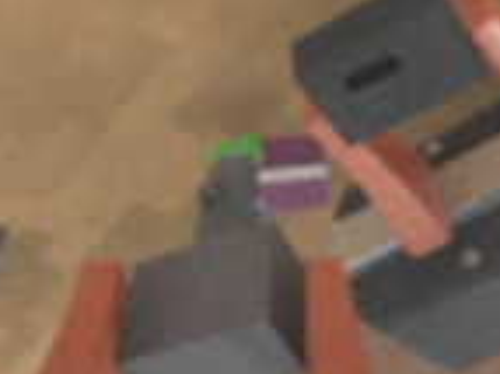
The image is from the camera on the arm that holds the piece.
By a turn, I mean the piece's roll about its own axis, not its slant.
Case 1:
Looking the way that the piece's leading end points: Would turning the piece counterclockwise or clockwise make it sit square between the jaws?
Clockwise
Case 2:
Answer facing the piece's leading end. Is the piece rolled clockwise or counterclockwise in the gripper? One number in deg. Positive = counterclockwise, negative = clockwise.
-24.9
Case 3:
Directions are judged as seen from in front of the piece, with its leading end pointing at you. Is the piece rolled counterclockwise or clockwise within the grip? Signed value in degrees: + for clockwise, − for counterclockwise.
24.9
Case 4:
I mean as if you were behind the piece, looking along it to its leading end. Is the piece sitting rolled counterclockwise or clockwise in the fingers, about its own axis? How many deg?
Counterclockwise, 24.9°
